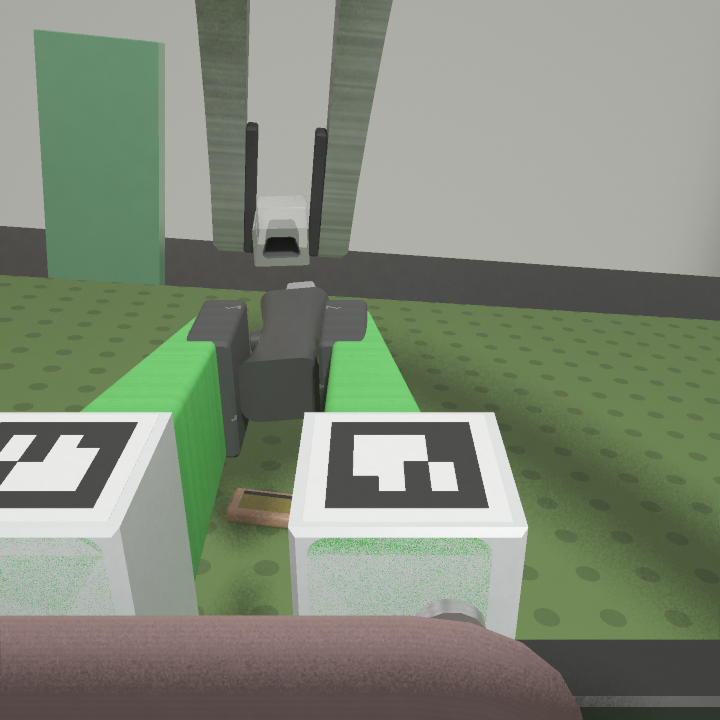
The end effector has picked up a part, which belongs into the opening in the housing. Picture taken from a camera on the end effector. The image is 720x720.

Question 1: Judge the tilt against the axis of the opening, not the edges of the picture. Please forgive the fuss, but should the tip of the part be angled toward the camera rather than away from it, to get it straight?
Yes
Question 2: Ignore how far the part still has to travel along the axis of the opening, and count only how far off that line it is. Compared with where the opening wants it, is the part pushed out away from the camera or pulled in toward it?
Pushed out
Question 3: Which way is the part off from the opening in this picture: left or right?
right
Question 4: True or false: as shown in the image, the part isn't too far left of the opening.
True
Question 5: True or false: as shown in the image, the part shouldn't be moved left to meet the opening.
False
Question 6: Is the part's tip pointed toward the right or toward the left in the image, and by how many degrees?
Toward the right, 5°
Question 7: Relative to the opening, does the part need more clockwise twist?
Yes.
